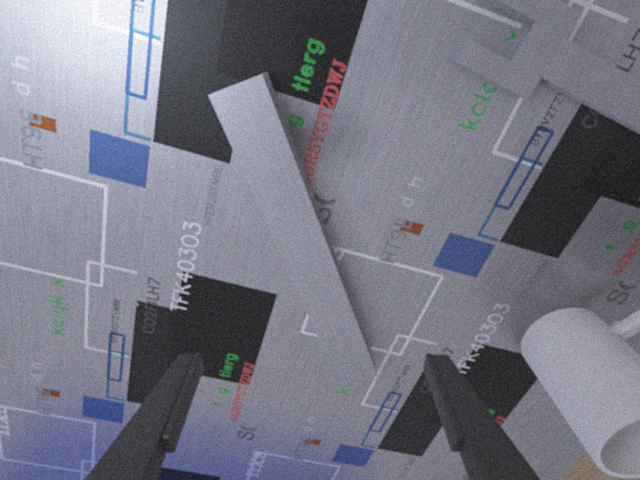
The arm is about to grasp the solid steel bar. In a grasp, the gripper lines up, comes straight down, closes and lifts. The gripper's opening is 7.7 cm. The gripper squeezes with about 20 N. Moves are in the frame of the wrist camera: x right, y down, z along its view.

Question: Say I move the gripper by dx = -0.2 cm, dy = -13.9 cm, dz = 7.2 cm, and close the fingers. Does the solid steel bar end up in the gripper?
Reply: No

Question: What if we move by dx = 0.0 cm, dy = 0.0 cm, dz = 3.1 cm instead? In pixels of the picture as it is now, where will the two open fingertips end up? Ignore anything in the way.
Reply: (225, 337) and (404, 337)

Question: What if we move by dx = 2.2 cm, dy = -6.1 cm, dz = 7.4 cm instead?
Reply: (285, 204) and (426, 204)

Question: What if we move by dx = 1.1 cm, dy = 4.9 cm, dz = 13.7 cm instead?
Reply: (278, 366) and (385, 366)

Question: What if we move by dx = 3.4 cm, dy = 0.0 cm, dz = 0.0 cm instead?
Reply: (302, 360) and (522, 360)

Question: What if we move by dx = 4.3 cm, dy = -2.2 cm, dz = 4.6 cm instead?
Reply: (326, 281) and (488, 282)

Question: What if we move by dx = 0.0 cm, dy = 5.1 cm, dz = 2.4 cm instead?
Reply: (221, 465) and (407, 464)
